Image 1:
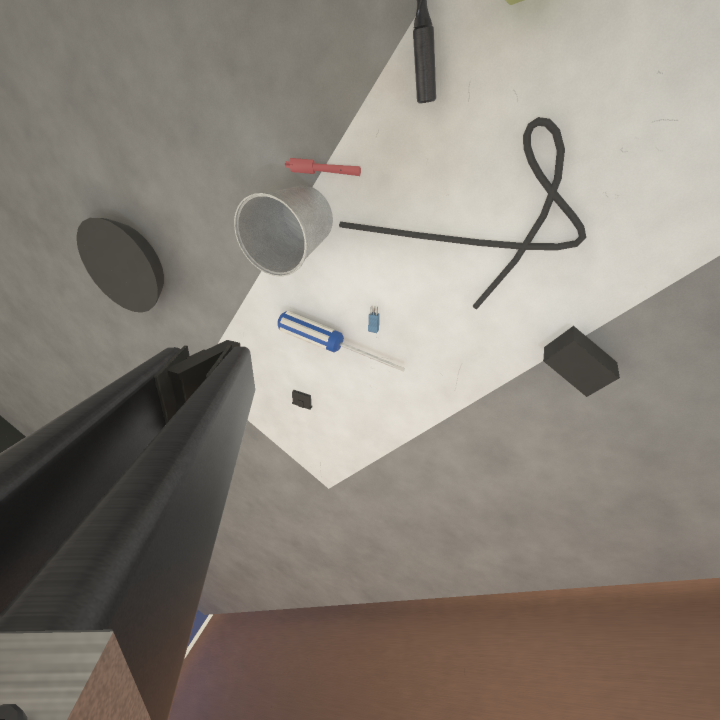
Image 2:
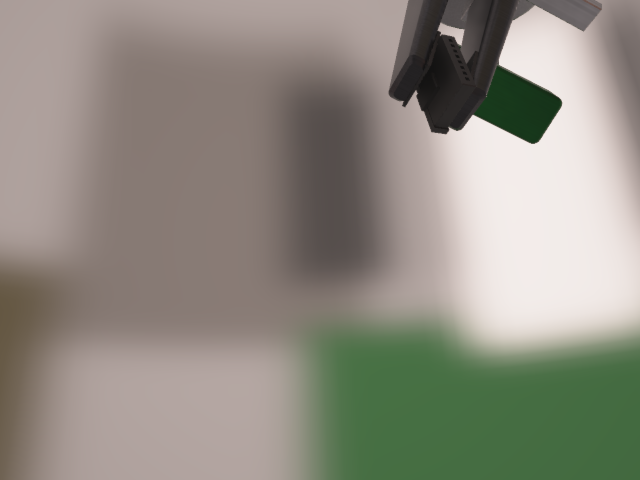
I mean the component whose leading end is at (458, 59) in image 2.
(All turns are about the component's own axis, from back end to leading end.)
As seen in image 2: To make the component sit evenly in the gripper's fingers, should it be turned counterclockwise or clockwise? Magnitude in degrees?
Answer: Clockwise, 27°
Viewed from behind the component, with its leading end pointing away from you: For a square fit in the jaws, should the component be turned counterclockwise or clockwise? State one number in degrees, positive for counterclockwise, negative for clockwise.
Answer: +27
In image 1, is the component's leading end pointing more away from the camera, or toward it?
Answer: Away
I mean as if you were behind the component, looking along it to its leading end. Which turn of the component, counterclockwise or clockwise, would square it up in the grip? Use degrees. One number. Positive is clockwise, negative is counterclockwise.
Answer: -27
